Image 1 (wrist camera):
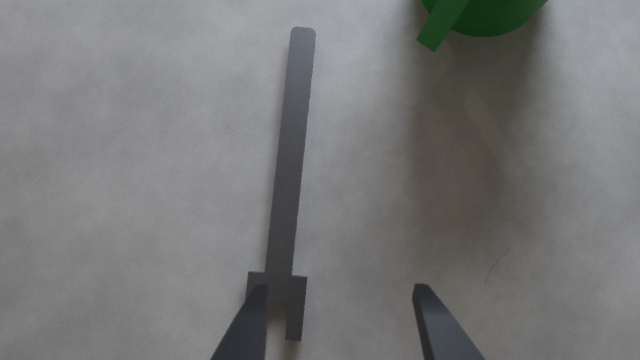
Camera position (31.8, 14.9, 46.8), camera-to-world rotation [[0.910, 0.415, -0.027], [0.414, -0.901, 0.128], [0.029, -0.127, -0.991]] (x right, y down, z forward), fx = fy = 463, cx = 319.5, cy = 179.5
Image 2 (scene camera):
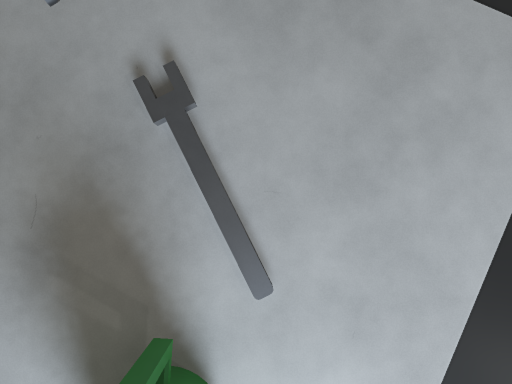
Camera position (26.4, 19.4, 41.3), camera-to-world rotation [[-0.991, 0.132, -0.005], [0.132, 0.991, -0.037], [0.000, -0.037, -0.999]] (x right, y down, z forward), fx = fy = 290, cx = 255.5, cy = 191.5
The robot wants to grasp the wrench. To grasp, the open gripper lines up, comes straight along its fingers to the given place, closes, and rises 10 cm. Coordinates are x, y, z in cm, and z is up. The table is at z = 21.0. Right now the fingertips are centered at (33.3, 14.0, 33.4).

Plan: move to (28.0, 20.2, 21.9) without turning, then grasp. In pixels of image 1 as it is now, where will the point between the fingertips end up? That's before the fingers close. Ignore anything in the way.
(284, 121)

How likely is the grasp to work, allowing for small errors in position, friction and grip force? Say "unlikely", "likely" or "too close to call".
likely
